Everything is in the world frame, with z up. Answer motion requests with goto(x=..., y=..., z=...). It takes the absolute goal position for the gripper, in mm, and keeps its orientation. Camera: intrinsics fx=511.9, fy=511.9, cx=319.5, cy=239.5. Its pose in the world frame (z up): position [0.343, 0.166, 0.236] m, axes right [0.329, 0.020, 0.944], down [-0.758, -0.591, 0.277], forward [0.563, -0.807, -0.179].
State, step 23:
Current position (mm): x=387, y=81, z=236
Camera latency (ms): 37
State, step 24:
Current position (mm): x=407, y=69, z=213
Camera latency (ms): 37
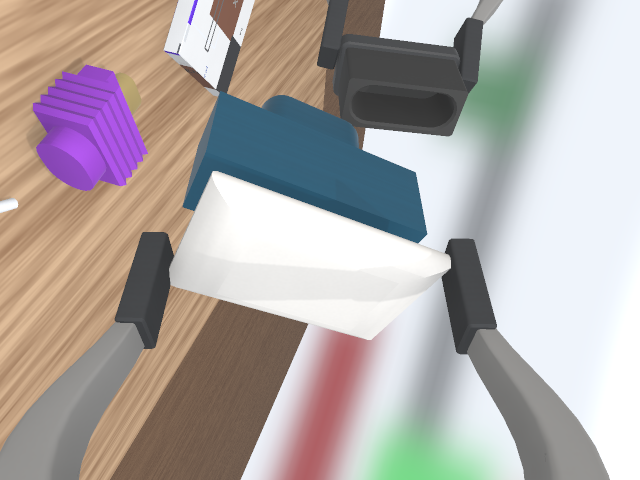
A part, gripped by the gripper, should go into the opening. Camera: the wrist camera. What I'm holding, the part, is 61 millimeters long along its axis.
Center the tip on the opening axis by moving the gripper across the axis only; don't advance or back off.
goto(x=417, y=73, z=239)

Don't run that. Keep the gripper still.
goto(x=407, y=69, z=213)
